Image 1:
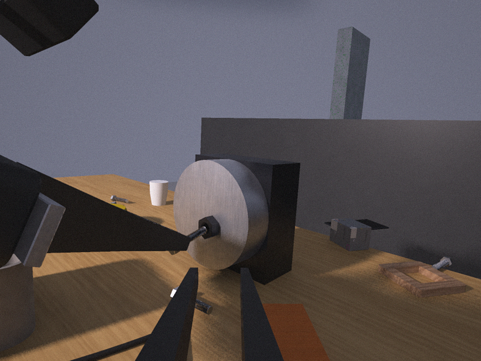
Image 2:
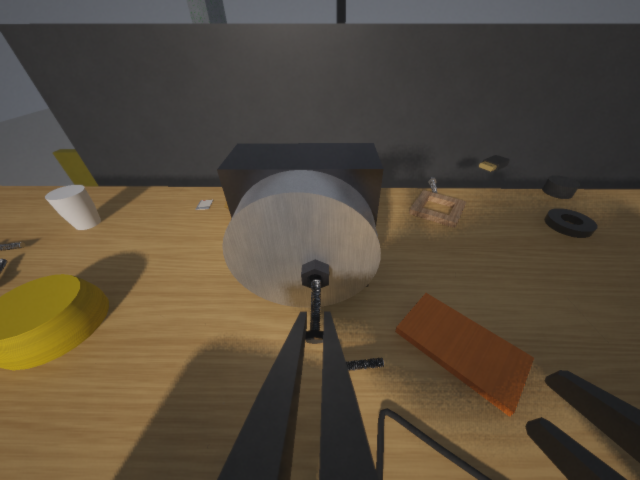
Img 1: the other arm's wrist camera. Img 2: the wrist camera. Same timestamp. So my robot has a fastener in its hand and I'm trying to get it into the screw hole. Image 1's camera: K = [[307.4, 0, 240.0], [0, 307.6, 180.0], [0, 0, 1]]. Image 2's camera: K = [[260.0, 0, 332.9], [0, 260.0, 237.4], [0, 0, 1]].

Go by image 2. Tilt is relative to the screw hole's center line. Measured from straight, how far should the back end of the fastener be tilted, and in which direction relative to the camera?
14°, toward the camera
